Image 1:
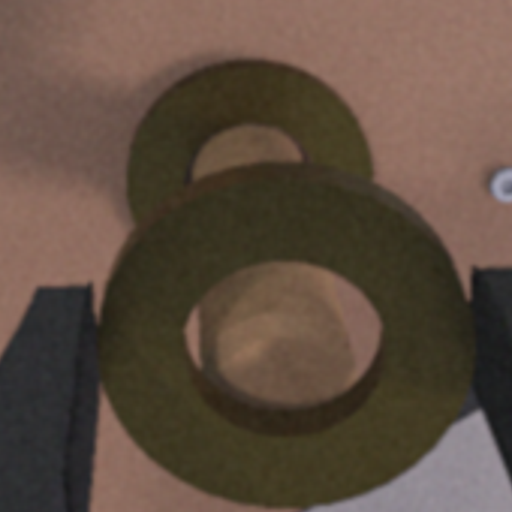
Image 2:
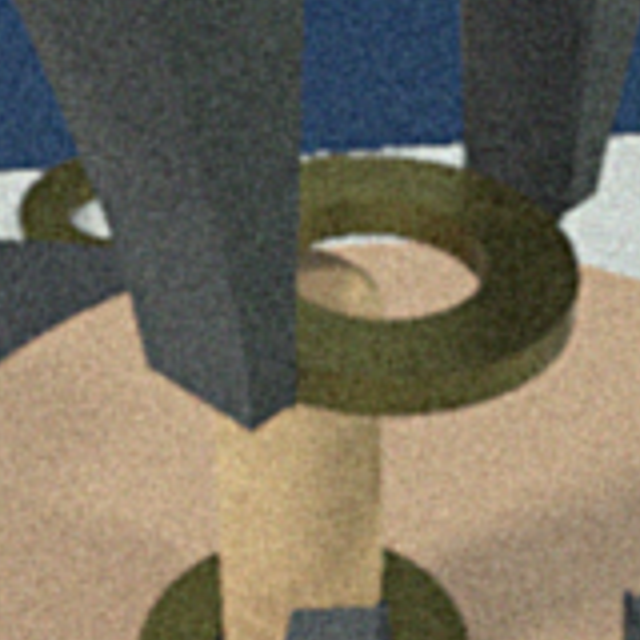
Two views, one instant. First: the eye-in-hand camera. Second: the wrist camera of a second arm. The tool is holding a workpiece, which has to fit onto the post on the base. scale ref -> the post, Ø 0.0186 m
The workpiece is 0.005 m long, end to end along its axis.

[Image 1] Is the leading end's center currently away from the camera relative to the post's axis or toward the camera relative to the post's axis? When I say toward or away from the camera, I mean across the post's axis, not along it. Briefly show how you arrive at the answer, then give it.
Image 1: leading end at (282, 326), post at (280, 391)
Image 2: leading end at (377, 295), post at (294, 286)
Let g be the gap along the axis, d the offset away from image 1's camera, and s the offset to the right in image 1
s ≈ 1.4 mm
In image 1 it looks -6.6 mm out along the axis: 0.59 g + 0.81 d - 0.01 s = -6.6
In image 2 it looks 8.3 mm across the axis (right is positive): -0.79 d - 0.62 s = 8.3
Solving: g = 4.8 mm, d = -11.6 mm
Final answer: toward

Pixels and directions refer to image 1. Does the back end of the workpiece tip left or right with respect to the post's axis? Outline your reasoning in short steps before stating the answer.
Leading end at (282, 326)
10 mm back along its center line: (285, 381)
If it were straight, that would be at (291, 382)
The difference has a component of 5.6 px left
At about 9.82 px/mm, that's 5.6 / 9.82 = 0.6 mm
Its back end leans asin(0.6 / 10) = 3° that way, so its leading end points right
Final answer: left
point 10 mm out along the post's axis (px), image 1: (288, 448)
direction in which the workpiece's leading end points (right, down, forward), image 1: [0.05, -0.29, 0.96]
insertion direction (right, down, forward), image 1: [-0.01, -0.29, 0.96]
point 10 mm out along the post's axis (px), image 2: (292, 207)
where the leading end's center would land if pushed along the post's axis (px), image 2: (376, 332)
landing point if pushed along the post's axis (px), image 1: (278, 303)

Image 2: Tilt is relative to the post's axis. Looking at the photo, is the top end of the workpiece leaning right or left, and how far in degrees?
Right, 3°

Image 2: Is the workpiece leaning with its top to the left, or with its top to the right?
Top to the right
